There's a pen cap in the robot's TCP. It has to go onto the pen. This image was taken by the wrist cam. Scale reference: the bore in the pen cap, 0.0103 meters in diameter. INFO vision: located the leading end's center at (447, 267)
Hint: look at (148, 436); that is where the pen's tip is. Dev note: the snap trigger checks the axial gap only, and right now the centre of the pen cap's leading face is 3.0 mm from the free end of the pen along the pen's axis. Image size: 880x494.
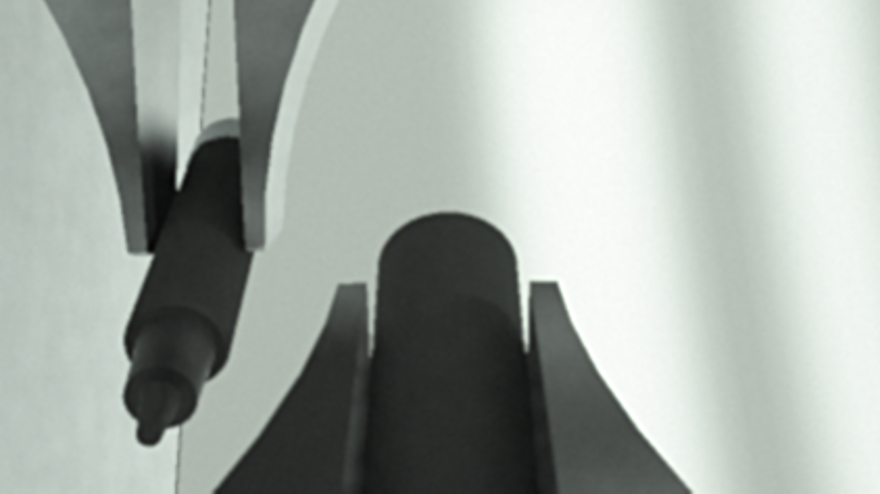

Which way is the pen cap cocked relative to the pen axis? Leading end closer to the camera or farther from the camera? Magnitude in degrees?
5.5° closer
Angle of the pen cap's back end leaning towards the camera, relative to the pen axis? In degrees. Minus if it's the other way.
-5.5
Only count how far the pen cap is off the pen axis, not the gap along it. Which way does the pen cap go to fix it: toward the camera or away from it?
Away from the camera, 26.0 mm.
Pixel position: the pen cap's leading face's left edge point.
(378, 257)
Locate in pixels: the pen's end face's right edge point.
(161, 438)
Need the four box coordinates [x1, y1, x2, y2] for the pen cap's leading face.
[377, 209, 517, 322]
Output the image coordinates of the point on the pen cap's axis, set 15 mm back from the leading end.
(449, 386)
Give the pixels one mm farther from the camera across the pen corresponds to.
8.2
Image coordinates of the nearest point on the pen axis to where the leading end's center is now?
(141, 458)
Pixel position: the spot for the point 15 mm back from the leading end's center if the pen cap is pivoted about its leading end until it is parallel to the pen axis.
(450, 372)
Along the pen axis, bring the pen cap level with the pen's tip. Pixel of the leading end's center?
(447, 249)
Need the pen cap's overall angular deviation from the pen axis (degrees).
5.5
